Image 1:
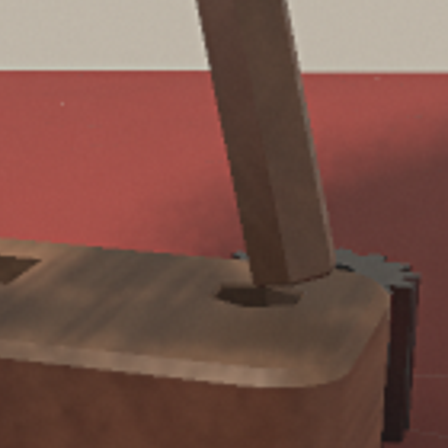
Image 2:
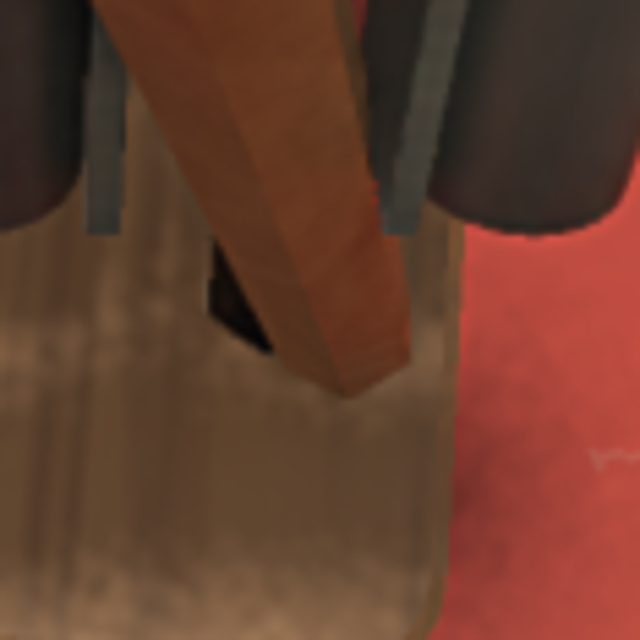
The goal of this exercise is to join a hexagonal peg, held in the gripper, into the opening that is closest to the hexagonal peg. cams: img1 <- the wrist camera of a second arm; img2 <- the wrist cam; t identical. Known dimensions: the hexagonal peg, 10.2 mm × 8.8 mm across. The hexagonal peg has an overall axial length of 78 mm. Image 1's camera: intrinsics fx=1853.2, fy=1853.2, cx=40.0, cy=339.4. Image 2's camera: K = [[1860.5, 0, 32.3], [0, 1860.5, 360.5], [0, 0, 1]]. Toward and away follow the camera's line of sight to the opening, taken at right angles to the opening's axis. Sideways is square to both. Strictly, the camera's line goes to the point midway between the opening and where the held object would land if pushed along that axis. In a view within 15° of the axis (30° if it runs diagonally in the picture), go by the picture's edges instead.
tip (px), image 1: [295, 276]
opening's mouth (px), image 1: [256, 294]
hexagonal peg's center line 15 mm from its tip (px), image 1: [269, 143]
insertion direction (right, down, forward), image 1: [-0.02, 0.96, 0.28]
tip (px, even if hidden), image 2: [347, 332]
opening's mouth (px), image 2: [272, 283]
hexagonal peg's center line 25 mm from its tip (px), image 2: [311, 230]
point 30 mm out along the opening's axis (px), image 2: [338, 151]
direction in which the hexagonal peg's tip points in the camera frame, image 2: [0.24, 0.22, 0.94]
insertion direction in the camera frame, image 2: [0.00, 0.21, 0.98]
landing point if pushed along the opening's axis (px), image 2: [339, 343]
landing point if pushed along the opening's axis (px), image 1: [294, 307]
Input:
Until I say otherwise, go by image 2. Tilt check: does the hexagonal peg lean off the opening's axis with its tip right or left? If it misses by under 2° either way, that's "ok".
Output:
right
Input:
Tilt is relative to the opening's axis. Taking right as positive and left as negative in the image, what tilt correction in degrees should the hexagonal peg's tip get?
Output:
-12°
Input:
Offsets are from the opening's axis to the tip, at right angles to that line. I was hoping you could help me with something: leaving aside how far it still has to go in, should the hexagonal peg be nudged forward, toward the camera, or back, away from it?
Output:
back
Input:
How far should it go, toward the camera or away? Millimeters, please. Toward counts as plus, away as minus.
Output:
-1.4 mm
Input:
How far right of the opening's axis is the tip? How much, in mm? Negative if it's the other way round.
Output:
6.4
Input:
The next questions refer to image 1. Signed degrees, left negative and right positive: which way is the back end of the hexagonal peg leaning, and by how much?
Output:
-14°
